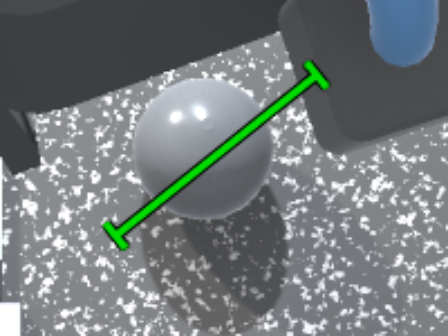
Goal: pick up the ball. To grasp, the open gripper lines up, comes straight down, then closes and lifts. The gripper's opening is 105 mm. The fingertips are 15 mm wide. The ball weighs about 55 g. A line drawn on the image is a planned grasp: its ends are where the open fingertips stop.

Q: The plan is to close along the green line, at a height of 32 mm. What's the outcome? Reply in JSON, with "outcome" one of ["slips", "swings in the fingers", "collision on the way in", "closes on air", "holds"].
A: {"outcome": "holds"}
